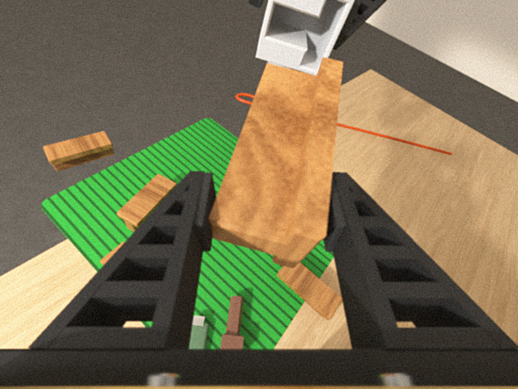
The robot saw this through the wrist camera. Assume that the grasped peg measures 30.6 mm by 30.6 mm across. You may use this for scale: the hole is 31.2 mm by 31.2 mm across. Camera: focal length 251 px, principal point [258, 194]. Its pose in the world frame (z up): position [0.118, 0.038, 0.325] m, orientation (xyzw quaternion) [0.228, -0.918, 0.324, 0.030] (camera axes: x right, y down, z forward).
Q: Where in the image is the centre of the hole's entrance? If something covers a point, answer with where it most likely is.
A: [300, 31]

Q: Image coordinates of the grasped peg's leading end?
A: [297, 83]

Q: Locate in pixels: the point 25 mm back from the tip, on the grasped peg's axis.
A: [288, 120]

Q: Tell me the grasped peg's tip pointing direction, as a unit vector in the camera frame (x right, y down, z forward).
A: [0.23, -0.83, 0.51]

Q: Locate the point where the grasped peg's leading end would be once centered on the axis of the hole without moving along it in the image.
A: [302, 56]

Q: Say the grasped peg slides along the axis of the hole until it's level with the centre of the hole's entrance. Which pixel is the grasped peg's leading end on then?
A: [296, 57]

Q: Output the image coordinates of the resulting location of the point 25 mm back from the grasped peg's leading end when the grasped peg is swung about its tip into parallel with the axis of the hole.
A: [298, 116]

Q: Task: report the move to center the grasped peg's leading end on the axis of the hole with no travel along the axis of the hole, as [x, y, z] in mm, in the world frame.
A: [1.8, 0.5, 11.9]

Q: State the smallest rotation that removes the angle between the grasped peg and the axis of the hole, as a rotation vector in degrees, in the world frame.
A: [7, 2, 7]

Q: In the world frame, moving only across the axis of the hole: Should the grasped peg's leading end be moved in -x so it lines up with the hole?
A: no

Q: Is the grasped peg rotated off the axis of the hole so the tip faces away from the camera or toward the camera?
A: toward

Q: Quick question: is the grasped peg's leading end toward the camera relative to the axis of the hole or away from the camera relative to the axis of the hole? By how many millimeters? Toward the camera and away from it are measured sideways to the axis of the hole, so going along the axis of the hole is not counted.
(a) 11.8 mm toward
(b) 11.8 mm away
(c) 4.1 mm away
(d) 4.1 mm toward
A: b

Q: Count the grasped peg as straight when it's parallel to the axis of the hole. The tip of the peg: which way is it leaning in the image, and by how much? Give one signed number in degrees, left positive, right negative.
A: -9°

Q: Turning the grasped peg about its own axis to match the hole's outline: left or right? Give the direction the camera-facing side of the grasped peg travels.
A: right

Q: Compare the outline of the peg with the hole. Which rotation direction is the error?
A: Counterclockwise

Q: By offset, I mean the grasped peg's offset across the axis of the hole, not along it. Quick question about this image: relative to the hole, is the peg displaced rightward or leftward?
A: It's displaced leftward.

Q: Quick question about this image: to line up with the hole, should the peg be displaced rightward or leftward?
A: It should be displaced rightward.
